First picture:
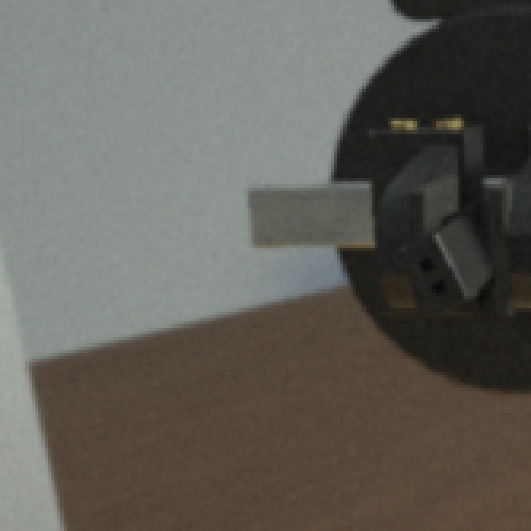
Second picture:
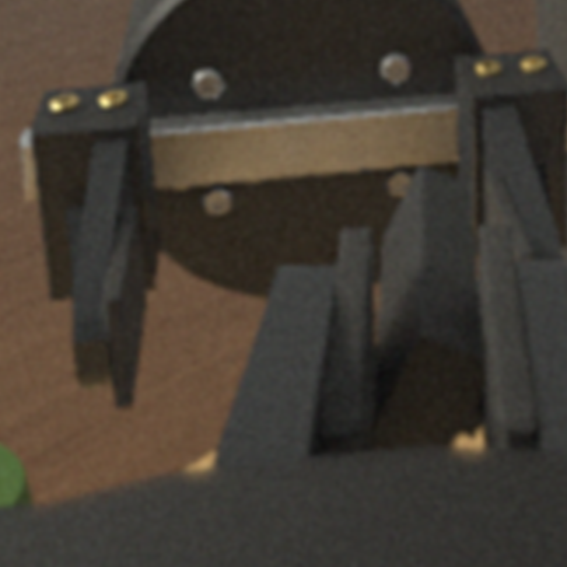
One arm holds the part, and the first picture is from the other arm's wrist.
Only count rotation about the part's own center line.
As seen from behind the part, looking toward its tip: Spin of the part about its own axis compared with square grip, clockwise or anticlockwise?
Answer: Clockwise
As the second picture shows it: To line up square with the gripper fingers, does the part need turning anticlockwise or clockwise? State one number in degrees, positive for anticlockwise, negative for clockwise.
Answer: 26
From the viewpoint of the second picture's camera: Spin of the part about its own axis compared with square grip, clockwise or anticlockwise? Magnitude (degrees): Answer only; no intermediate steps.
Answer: Clockwise, 26 deg
